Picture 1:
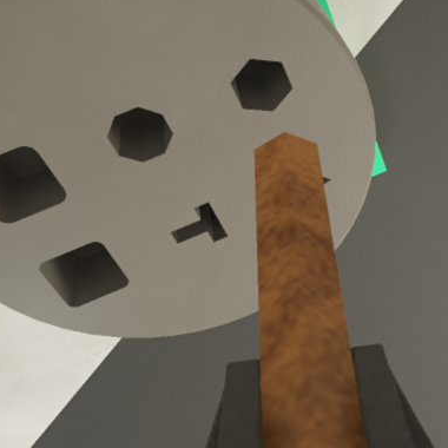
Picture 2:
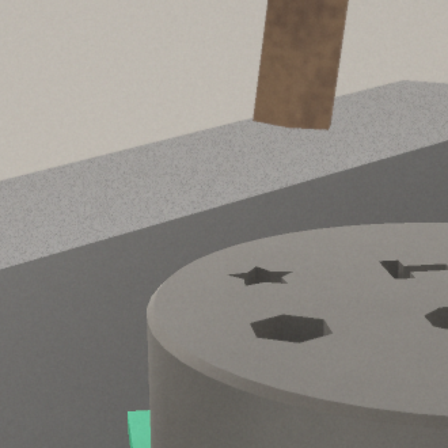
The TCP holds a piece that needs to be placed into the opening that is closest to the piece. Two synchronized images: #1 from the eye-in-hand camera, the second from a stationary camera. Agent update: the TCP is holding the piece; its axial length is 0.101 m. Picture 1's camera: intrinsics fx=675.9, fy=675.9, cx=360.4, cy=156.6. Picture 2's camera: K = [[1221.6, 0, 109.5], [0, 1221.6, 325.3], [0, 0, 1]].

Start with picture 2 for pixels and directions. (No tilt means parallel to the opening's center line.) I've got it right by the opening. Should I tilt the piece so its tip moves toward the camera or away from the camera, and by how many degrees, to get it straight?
Tip away from the camera, 4°
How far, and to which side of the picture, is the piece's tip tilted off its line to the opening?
7° to the left
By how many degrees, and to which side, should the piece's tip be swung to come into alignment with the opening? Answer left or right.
7 degrees, right
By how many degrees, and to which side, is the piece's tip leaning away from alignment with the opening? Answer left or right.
7 degrees, left
